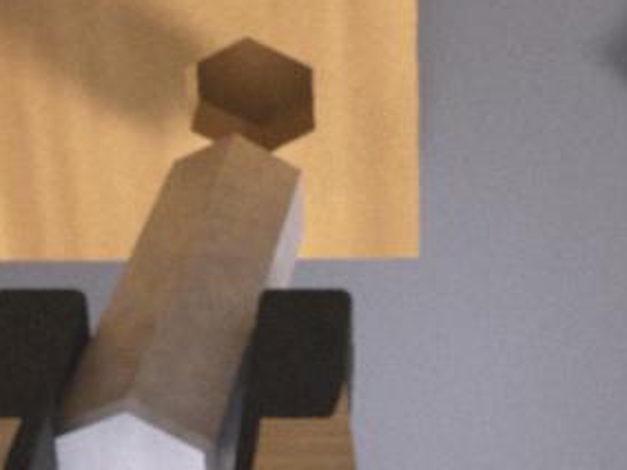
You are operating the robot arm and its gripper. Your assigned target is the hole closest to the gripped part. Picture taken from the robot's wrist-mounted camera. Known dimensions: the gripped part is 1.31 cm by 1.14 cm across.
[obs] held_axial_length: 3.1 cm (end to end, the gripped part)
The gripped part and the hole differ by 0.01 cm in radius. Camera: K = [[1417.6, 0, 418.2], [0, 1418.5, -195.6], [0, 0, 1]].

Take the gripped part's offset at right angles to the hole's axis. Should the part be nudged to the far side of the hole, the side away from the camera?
No

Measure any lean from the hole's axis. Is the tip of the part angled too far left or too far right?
Too far right

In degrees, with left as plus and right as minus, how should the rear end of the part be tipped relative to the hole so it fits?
-6.6°
